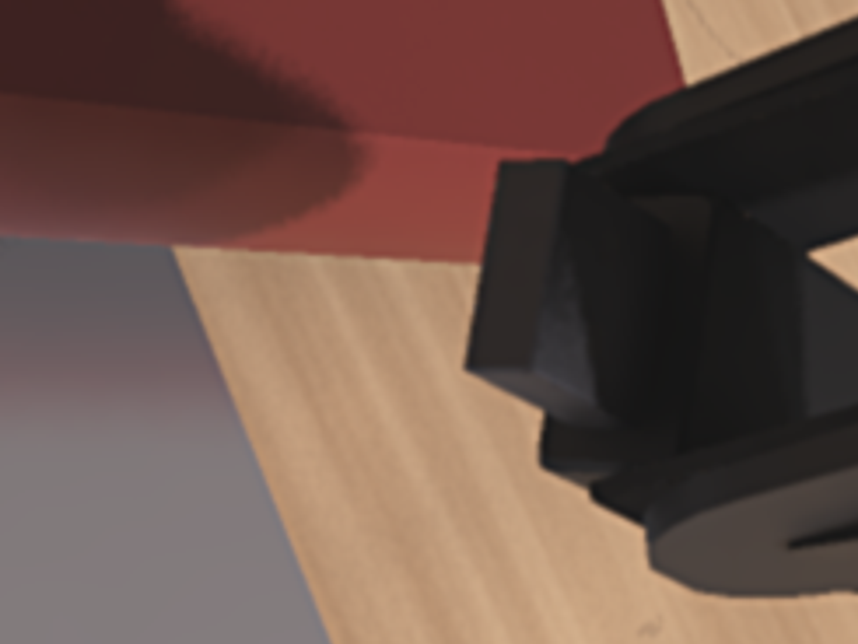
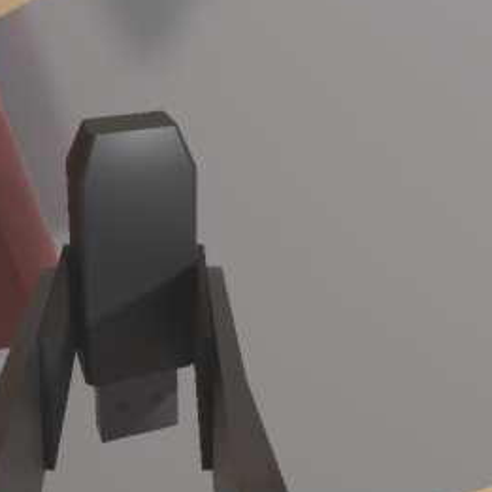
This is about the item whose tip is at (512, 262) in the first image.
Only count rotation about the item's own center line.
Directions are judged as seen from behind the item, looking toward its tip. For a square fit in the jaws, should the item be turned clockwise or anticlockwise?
Clockwise
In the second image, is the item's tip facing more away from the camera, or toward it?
Away
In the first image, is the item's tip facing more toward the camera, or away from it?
Toward
